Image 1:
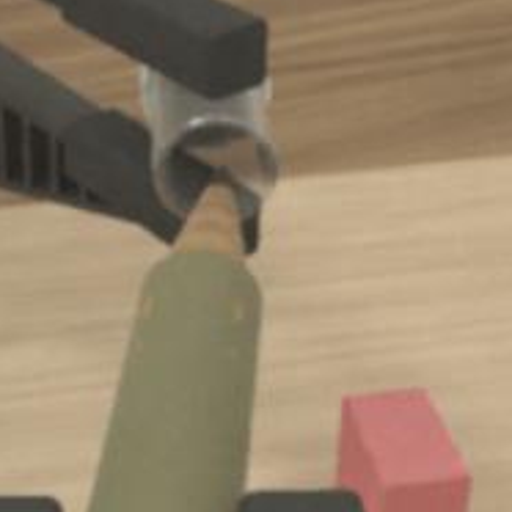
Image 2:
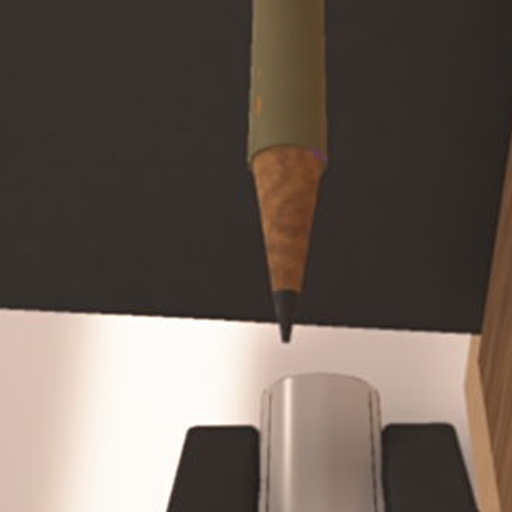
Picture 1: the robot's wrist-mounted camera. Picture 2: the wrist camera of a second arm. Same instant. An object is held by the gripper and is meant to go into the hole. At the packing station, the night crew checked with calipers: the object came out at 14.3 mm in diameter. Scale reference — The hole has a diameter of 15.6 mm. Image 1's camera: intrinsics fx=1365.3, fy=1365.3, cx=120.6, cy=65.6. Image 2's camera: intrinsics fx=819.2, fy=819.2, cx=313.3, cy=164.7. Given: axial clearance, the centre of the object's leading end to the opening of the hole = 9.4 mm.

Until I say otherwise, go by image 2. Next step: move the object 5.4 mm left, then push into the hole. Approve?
No. That move goes the wrong way. Swing the object's rear end 8.1° to the far side, pivoting on its leading end. Move the object 5.4 mm right. Then slide it straight in.
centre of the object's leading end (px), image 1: (223, 170)
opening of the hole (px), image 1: (215, 173)
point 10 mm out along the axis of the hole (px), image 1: (220, 207)
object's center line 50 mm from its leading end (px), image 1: (186, 389)
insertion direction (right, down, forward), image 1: [0.00, -0.39, 0.92]
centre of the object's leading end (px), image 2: (285, 342)
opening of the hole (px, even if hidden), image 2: (320, 396)
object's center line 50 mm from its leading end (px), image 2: (287, 89)
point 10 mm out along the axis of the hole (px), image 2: (319, 337)
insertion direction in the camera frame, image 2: [0.01, 0.78, -0.63]
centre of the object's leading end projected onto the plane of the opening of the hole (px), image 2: (285, 398)
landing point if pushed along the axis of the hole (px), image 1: (218, 140)
